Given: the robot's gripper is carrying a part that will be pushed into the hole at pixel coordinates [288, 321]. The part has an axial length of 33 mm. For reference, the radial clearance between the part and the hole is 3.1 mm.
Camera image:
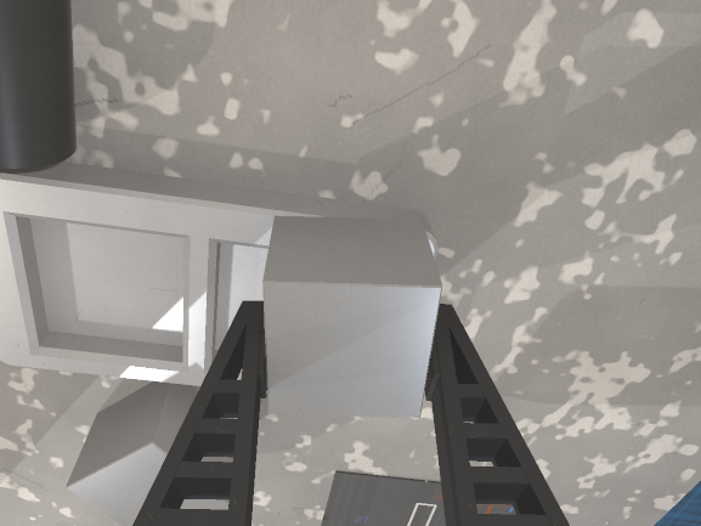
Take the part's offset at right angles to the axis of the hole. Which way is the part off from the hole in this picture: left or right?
right
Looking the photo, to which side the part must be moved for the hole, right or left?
Left
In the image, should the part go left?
Yes
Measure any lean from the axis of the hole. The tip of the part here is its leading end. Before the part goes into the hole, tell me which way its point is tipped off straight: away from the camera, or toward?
Away
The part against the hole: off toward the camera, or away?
toward the camera
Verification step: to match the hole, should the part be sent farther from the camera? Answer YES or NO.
YES
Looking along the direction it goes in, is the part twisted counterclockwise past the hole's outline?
Yes.
